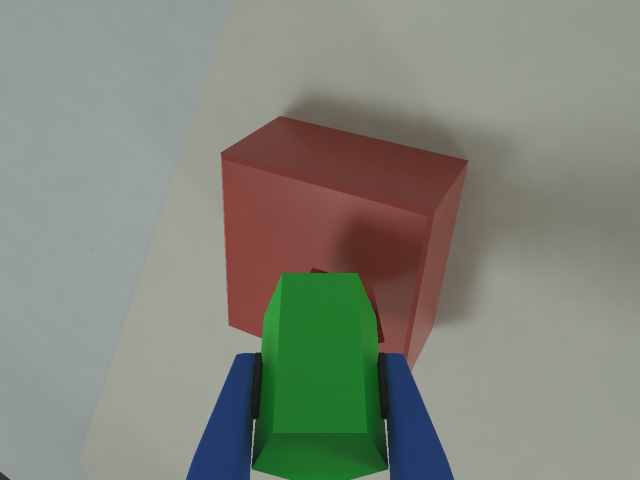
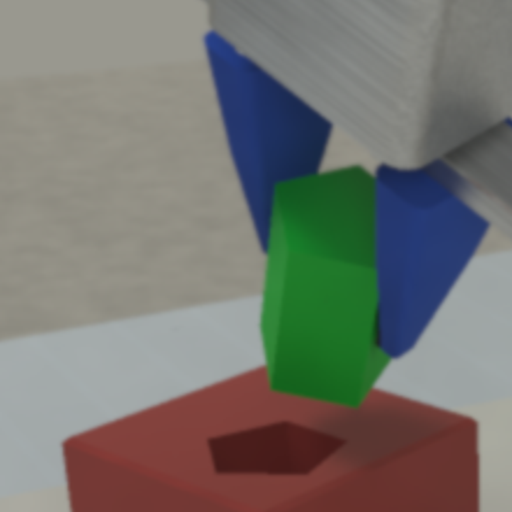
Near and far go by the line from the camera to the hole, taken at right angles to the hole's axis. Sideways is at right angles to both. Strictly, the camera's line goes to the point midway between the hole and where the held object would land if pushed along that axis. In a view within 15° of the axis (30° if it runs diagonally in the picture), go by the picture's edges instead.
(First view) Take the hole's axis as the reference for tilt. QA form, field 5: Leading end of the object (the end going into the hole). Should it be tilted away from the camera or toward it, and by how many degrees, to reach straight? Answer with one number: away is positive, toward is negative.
2°

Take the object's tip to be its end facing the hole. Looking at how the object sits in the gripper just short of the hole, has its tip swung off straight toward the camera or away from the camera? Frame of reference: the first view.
Its tip has swung 2° toward the camera.

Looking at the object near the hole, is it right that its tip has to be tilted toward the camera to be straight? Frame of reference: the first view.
No

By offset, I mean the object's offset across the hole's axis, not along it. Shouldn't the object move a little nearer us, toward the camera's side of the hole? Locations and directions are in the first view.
No

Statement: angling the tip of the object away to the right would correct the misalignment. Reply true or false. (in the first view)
true

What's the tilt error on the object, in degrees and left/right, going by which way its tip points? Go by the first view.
30° left
